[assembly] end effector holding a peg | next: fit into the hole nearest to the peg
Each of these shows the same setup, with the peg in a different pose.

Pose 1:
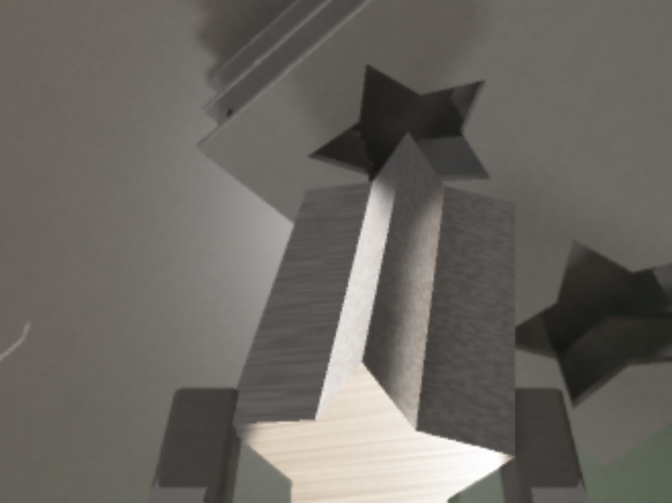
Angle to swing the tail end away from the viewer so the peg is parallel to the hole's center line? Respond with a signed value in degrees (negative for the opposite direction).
3

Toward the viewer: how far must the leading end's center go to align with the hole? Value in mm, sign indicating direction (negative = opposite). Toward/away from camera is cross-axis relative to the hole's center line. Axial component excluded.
4.4

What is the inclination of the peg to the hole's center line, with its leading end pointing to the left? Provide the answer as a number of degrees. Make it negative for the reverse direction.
-14
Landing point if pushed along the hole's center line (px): [396, 161]

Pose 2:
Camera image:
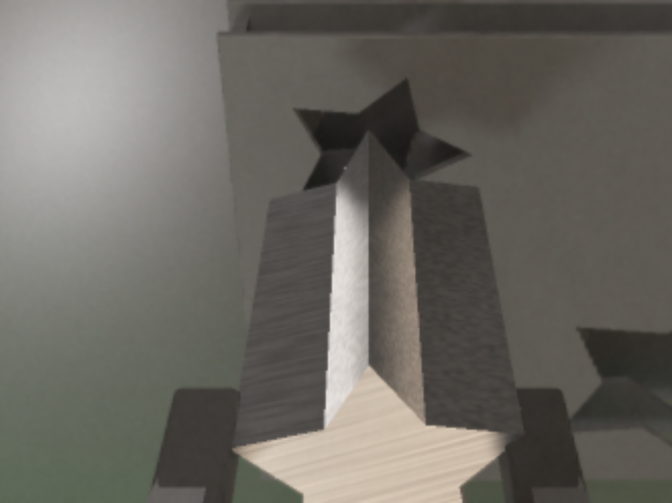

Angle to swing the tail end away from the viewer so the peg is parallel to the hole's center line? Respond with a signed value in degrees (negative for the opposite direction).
4

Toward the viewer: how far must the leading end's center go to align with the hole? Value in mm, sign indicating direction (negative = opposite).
-3.4

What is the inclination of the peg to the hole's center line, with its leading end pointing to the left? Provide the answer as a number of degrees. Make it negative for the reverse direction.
0
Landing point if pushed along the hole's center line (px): [375, 143]

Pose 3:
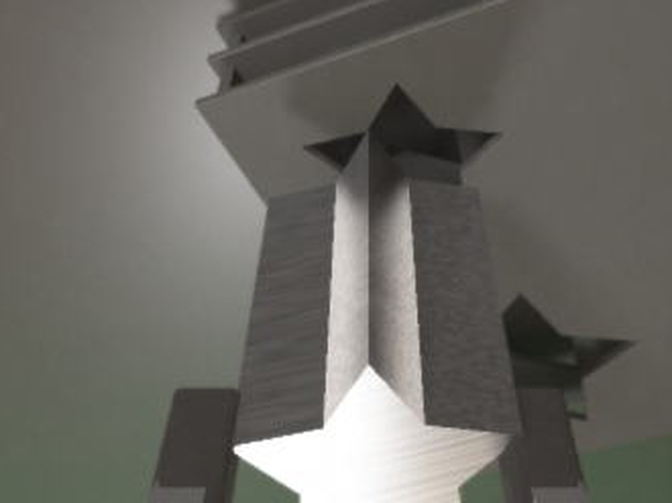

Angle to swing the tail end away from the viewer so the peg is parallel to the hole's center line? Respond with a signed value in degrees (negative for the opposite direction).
8

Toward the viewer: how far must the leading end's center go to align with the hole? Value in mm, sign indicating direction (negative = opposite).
1.8

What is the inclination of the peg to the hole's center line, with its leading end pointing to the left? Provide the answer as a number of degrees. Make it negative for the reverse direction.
1
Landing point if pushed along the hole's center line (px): [375, 170]

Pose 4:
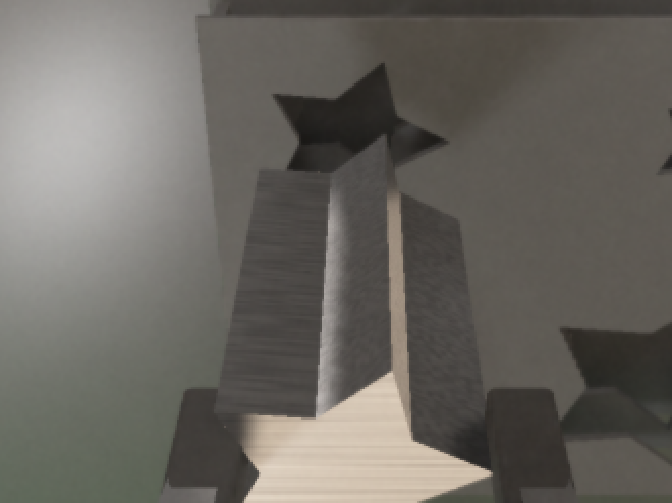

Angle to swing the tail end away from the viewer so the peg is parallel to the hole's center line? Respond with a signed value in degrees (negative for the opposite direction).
0

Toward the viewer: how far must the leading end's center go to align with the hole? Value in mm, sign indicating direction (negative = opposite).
0.0

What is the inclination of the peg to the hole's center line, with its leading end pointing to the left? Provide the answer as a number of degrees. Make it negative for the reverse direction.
0
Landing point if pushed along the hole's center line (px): [352, 142]

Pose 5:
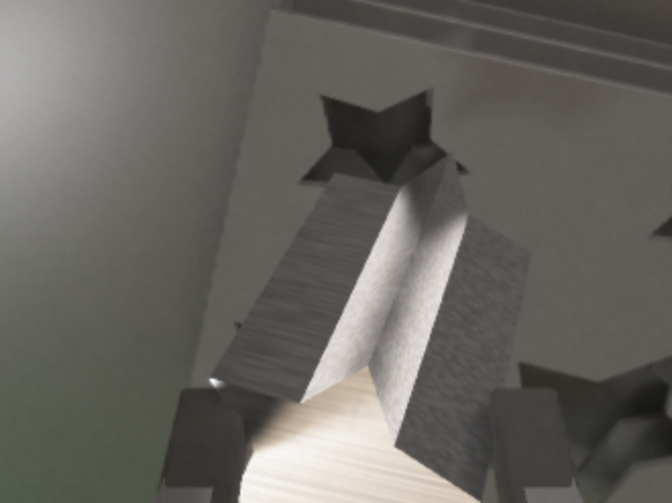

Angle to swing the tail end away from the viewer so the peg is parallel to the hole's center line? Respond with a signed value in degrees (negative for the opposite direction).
4

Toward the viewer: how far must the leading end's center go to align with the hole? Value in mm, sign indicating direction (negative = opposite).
-4.4

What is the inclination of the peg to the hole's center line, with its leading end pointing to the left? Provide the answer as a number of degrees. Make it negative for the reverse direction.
-17
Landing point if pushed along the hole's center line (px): [413, 138]

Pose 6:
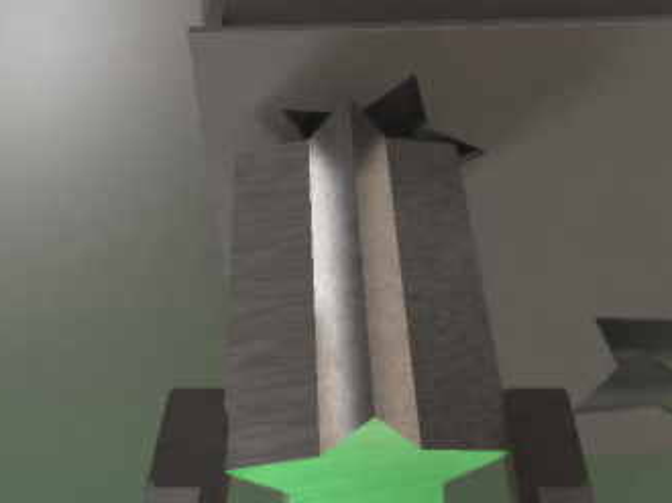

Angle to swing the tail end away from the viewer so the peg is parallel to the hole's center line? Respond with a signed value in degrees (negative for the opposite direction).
-6

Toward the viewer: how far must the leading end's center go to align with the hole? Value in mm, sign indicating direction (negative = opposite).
-0.9

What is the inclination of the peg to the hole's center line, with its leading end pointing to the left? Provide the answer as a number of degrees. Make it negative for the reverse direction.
2
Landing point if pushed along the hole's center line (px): [345, 154]

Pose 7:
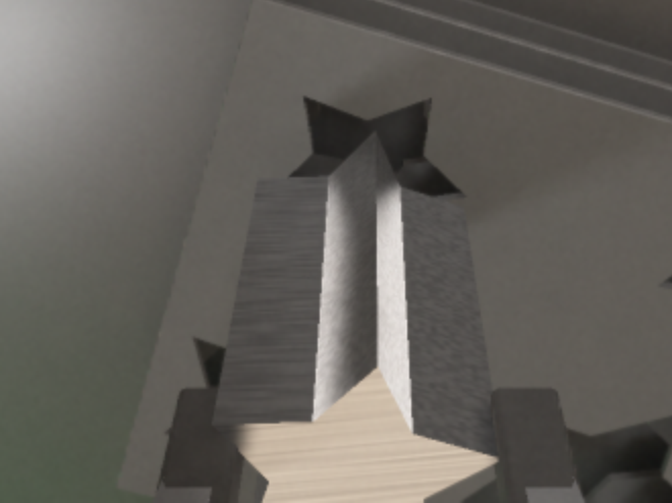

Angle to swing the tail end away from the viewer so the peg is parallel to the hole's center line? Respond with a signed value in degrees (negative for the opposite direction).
0

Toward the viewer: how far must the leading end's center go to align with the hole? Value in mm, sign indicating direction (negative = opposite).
3.4

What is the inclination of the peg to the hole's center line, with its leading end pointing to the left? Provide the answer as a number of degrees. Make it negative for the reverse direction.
3
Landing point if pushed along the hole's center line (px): [360, 181]

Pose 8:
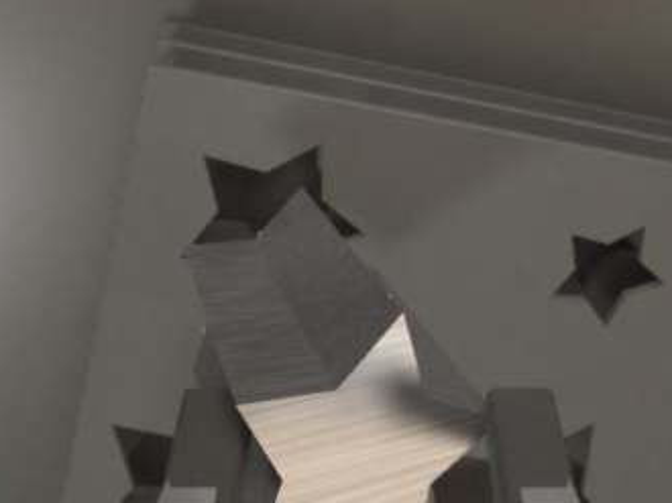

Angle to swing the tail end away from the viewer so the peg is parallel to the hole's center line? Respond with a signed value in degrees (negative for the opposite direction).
10

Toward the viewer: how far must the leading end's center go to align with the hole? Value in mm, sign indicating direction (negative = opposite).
2.5

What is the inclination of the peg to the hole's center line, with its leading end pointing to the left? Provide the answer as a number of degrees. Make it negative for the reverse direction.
12
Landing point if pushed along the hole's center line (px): [273, 230]
